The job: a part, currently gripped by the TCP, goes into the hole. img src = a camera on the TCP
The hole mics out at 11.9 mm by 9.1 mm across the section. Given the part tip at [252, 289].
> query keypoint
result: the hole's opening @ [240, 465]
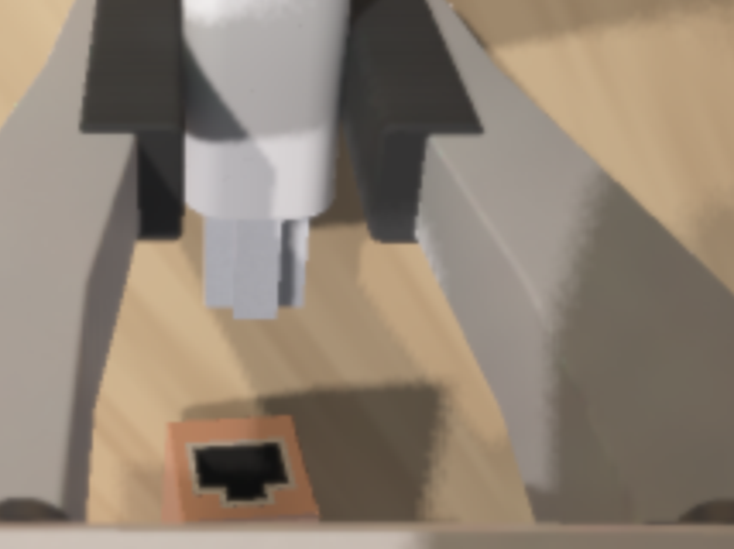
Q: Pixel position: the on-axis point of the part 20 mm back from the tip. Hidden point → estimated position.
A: [258, 151]

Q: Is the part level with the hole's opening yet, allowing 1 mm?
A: No

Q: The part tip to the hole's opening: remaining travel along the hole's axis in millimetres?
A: 29.3 mm

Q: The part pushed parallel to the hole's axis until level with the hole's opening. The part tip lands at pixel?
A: [235, 461]

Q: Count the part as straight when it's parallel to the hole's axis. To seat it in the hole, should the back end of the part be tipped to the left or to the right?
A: right

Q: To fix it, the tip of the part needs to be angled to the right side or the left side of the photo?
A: It needs to be angled to the left side.

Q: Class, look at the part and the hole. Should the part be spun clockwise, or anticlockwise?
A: anticlockwise

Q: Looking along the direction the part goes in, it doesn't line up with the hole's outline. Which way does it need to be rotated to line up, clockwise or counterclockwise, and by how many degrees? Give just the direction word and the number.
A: counterclockwise 6
